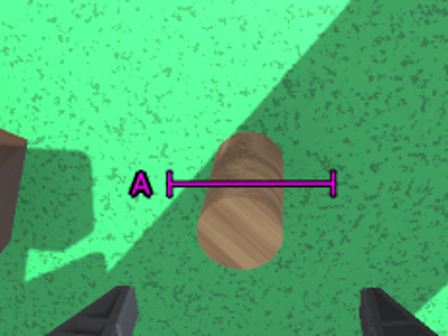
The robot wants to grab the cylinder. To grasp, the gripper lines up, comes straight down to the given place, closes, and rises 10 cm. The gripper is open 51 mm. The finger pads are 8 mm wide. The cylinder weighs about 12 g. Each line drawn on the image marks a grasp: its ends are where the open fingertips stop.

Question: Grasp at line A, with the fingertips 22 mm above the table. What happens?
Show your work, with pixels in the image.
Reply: Open fingertips: (169, 183) and (333, 183)
Way in: clear.
The fingers overlap it by 25 mm from their tips.
Width at the pads: 23 mm
Once gripped, the pads press on it head-on.
Weight: about 12 g
Center of mass: (245, 195), 3 mm horizontally from the middle of where it's gripped
The pads can hold that.
Answer: It's held firmly, and lifts cleanly.
